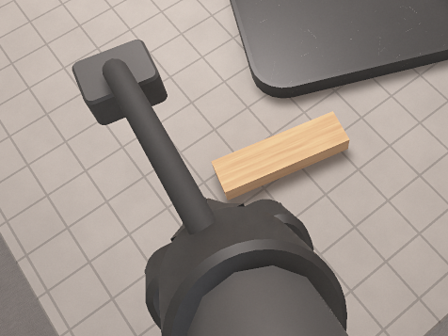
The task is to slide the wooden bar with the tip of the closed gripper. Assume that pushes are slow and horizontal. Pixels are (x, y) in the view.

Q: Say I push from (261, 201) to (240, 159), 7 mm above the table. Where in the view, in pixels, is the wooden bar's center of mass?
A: (281, 155)

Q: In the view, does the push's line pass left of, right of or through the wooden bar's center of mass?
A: Left of it

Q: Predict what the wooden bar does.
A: It slides, and turns clockwise by about 25° (seen from above).
